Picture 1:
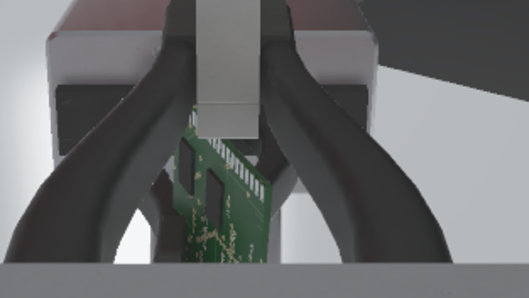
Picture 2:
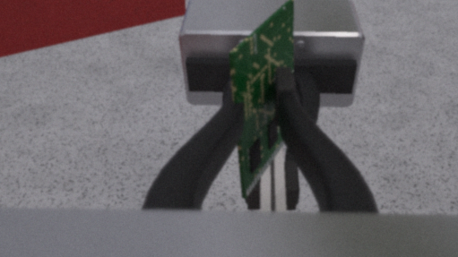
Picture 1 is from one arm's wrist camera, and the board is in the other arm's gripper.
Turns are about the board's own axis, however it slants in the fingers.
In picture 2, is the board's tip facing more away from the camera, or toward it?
away

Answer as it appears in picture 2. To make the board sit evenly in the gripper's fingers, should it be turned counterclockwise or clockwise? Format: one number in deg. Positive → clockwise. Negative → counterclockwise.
-29

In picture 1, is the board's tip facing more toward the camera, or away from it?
toward

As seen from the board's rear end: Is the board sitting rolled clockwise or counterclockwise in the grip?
clockwise

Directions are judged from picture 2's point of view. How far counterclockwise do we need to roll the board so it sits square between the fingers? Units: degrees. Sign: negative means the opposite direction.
29
